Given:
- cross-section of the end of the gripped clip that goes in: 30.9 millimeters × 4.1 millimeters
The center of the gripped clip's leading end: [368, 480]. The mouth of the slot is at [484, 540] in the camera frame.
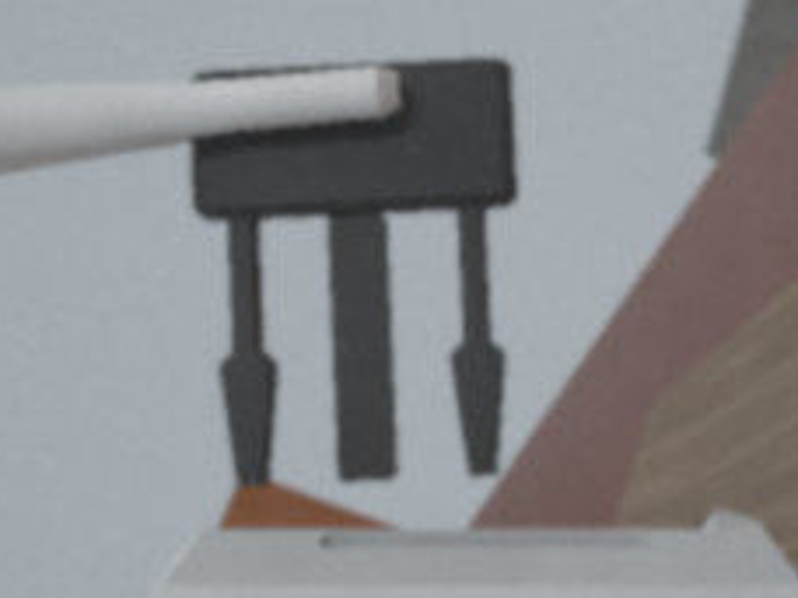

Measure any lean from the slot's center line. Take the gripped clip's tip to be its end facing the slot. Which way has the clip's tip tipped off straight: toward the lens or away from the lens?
Toward the lens, by 7.9°.
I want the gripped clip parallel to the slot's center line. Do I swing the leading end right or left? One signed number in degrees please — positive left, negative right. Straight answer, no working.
2.3
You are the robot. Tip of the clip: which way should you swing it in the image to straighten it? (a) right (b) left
b
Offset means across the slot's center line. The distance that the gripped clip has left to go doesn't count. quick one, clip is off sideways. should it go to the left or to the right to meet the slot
to the right
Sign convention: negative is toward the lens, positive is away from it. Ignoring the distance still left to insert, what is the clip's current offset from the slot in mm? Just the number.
17.6
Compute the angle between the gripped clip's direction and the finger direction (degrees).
92.5
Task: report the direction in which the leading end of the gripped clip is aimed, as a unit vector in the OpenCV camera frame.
[0.05, 1.00, -0.05]
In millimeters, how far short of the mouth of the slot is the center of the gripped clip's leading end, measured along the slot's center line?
2.0 mm
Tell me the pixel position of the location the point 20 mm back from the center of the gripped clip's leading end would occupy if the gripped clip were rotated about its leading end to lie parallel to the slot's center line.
[367, 294]
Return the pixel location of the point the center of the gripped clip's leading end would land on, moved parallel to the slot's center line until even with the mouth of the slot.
[368, 498]
